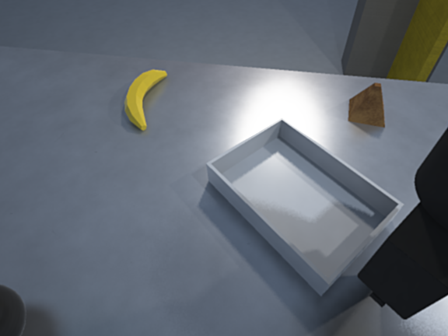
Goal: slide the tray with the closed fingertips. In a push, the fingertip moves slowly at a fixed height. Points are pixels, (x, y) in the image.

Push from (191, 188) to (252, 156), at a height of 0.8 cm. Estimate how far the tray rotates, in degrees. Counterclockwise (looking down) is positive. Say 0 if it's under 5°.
-30
